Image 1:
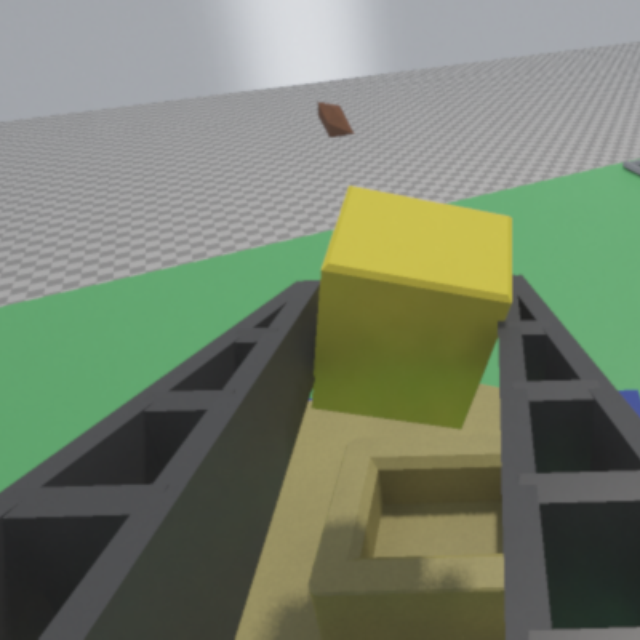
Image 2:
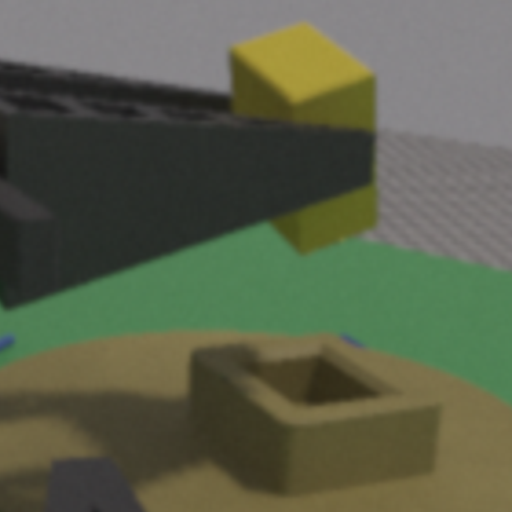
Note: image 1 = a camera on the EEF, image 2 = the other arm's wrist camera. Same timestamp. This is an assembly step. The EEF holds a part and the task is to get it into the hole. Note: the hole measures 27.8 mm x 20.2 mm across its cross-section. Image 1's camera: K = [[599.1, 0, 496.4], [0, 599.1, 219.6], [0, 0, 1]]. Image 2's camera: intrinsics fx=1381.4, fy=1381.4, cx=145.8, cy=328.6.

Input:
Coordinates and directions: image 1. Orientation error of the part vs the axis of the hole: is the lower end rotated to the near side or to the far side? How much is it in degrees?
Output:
19.0° to the far side
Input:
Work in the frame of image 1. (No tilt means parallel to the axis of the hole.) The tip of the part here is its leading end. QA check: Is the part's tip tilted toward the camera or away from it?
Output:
The tip is tilted 19.0° away from the camera.
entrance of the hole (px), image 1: (438, 502)
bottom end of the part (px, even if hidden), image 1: (394, 377)
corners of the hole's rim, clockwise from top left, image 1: (376, 463), (506, 460), (509, 546), (358, 551)
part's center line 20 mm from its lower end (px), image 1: (411, 305)
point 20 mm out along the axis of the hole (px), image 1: (431, 426)
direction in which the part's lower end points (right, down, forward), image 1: [-0.24, 0.72, 0.65]
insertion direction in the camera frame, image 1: [0.02, 0.90, 0.43]
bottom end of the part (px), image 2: (307, 213)
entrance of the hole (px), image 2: (311, 373)
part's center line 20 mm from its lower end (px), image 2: (303, 127)
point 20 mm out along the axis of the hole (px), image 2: (318, 279)
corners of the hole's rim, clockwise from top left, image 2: (235, 356), (319, 346), (391, 391), (302, 404)
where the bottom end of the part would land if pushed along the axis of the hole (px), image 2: (296, 364)
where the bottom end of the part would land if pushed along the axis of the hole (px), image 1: (410, 504)
